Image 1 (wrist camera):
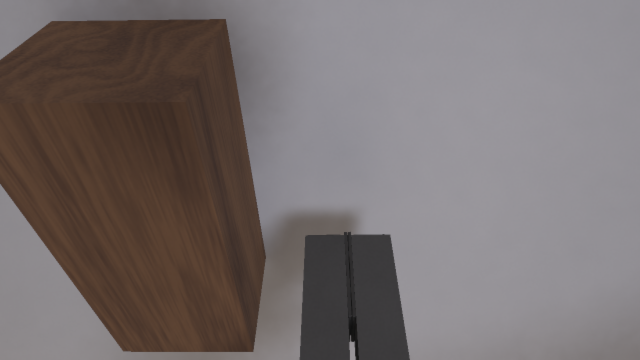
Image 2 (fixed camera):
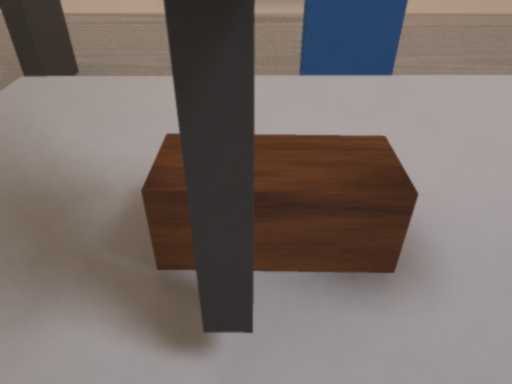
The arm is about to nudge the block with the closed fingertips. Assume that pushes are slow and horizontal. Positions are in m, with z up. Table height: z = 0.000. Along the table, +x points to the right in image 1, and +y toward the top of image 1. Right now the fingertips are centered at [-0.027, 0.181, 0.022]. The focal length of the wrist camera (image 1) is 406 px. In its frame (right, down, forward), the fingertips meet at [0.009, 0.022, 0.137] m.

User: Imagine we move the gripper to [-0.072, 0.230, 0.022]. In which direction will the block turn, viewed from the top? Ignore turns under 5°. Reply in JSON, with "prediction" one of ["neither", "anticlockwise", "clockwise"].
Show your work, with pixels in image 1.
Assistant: The push goes from [347, 245] to [178, 122].
In image 1, it goes mostly left.
The center of mass is at [166, 210].
The push's line passes above the center of mass.
Pushing left, above the center of mass, turns it counterclockwise.
Answer: {"prediction": "anticlockwise"}

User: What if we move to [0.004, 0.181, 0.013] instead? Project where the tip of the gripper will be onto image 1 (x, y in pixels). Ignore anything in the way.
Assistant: [431, 225]

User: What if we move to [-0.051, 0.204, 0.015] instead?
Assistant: [270, 179]

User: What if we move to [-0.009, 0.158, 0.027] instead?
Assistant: [393, 295]

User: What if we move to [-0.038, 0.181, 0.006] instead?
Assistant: [315, 211]

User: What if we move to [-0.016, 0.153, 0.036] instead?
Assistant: [374, 326]
